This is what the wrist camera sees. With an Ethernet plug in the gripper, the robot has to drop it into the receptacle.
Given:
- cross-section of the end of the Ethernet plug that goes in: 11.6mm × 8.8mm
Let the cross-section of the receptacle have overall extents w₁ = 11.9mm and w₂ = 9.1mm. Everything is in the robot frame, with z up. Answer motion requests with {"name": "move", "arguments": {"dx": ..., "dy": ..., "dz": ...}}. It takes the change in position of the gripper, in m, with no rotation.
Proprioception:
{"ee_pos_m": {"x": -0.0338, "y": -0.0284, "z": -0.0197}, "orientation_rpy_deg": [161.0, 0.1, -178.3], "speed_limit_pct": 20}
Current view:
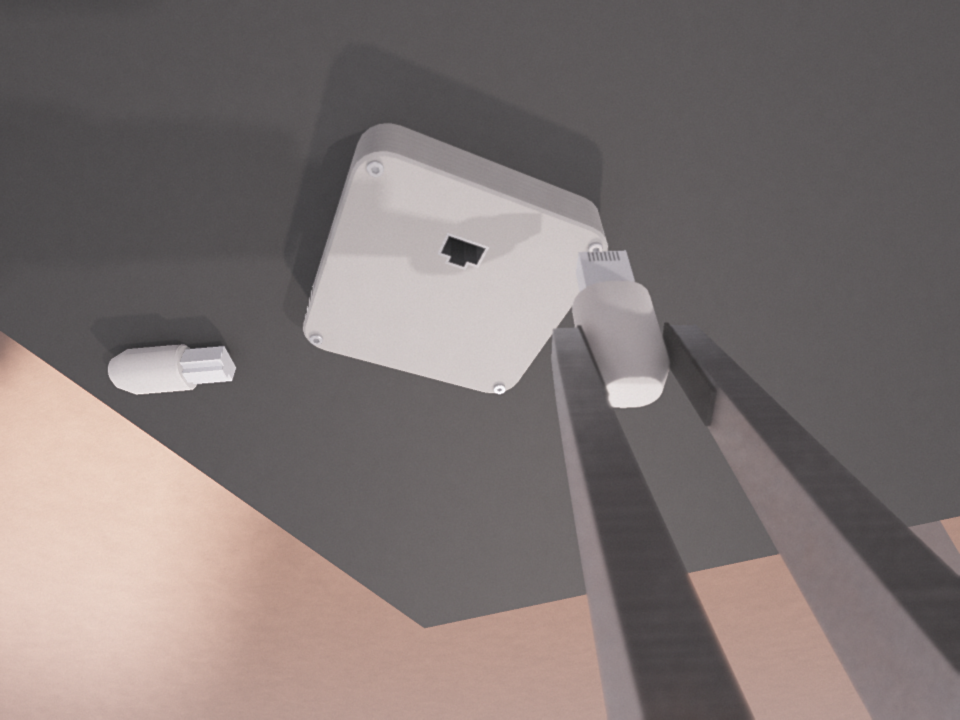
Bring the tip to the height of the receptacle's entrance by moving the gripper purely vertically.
{"name": "move", "arguments": {"dx": 0.0000, "dy": 0.0000, "dz": -0.0277}}
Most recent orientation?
[161.0, 0.1, -178.3]
